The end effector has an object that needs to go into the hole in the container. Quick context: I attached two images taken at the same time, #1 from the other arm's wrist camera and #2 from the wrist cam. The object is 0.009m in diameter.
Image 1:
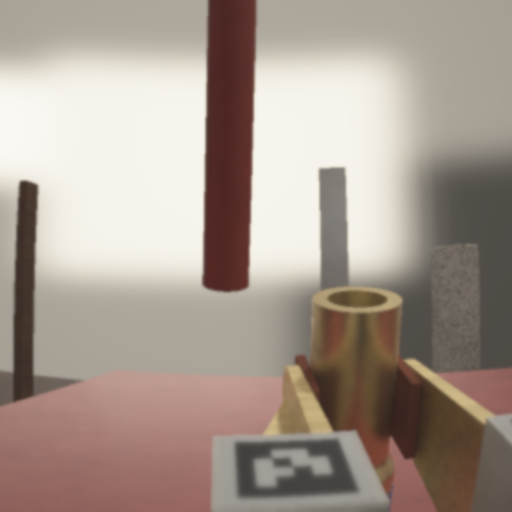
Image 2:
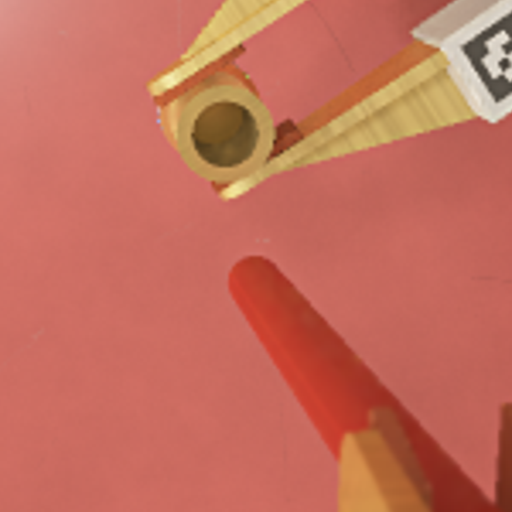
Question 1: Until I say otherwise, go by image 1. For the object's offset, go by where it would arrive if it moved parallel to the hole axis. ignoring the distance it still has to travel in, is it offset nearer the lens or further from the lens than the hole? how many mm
further from the lens, 7 mm
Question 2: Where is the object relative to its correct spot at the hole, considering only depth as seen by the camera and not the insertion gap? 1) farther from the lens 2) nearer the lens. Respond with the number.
1
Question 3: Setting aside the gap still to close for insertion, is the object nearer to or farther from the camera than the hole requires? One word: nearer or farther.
farther
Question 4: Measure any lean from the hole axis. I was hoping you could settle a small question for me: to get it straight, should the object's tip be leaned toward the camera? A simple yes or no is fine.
Yes
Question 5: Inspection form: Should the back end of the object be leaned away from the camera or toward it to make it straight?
The back end should be leaned 3° away from the camera.
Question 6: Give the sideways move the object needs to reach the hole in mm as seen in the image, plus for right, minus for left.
+24 mm
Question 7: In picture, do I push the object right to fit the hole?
Yes
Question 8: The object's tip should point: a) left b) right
b
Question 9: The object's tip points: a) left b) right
a
